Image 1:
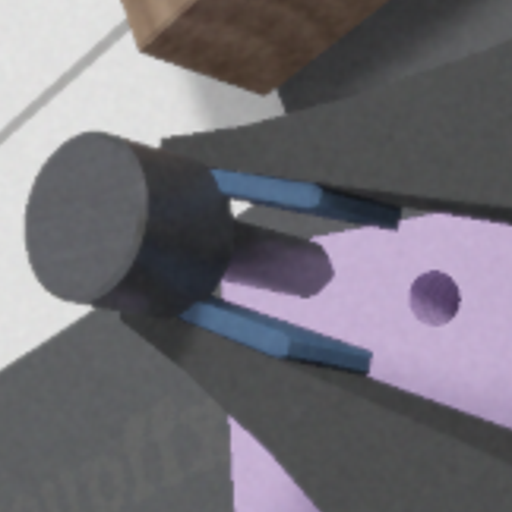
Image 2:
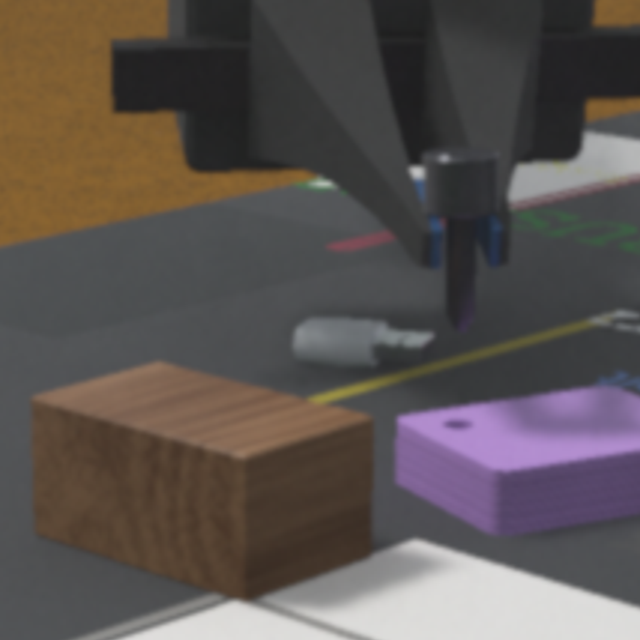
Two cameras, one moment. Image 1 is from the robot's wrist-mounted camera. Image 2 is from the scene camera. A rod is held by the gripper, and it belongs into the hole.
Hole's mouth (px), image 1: (434, 298)
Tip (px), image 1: (325, 273)
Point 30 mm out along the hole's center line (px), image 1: (260, 258)
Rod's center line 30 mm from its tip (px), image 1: (129, 226)
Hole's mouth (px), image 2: (458, 424)
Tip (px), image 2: (460, 331)
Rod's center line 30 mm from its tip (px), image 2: (461, 184)
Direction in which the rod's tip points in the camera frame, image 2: [0.03, 0.97, 0.26]
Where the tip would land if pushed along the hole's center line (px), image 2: (458, 424)
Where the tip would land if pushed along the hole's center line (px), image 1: (435, 298)
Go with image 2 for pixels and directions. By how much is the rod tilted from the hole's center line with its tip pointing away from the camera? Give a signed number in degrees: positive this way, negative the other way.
-3
